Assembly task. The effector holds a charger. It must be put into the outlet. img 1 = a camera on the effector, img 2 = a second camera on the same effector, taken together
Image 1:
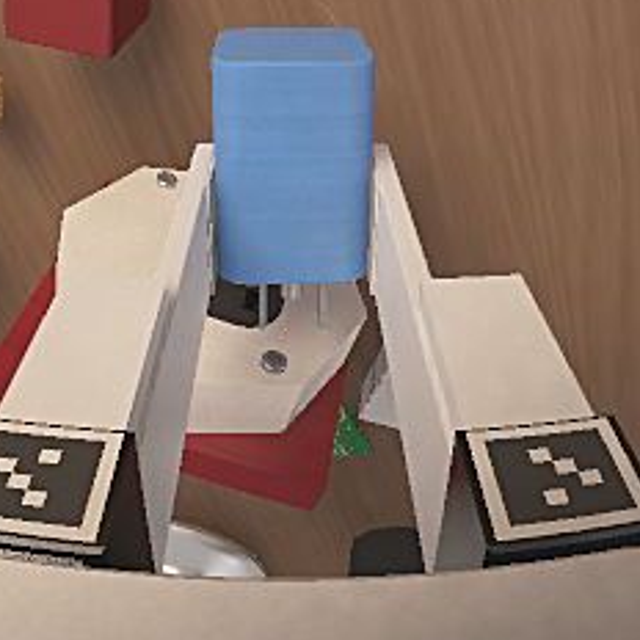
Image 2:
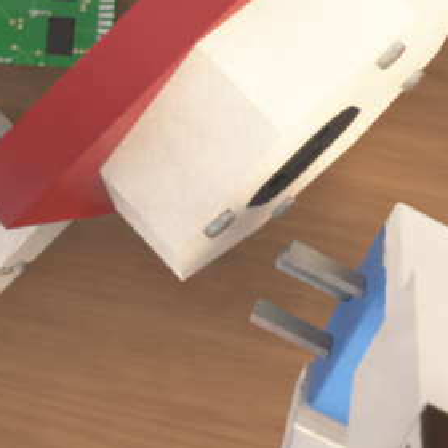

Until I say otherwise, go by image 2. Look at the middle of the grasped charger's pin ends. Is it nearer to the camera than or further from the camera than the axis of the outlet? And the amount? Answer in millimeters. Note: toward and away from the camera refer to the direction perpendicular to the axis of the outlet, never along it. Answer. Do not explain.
13.8 mm nearer
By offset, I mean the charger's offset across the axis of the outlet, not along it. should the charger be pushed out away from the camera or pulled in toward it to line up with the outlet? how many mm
pushed out away from the camera, 13.8 mm
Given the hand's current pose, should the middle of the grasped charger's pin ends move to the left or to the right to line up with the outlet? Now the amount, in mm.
18.2 mm right
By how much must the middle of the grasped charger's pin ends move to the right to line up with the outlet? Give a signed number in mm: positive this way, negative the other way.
18.2
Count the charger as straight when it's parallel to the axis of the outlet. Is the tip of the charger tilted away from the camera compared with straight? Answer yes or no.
no
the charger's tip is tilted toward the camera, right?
yes
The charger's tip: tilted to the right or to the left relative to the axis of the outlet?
Left
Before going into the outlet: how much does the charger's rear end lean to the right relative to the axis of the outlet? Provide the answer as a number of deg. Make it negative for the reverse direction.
19
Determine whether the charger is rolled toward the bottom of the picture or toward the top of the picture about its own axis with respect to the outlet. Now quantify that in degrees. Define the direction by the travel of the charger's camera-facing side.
10 deg down
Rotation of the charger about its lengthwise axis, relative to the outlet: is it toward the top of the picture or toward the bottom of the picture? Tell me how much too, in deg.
10 deg down
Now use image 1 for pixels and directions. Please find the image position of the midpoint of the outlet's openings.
(231, 277)
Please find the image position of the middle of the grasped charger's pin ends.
(291, 309)
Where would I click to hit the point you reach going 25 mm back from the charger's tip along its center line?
(291, 209)
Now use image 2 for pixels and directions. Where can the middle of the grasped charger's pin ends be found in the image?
(274, 267)
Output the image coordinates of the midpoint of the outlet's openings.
(305, 157)
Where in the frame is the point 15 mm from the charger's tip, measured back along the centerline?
(349, 305)
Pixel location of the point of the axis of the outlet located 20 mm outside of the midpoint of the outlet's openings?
(376, 230)
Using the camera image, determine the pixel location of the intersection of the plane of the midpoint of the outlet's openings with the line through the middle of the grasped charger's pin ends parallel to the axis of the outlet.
(227, 217)
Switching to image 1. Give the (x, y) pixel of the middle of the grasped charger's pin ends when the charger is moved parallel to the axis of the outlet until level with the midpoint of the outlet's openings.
(277, 344)
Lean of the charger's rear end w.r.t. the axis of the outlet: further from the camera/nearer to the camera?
Further
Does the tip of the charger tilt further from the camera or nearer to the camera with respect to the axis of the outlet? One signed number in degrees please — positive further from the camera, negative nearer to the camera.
-11
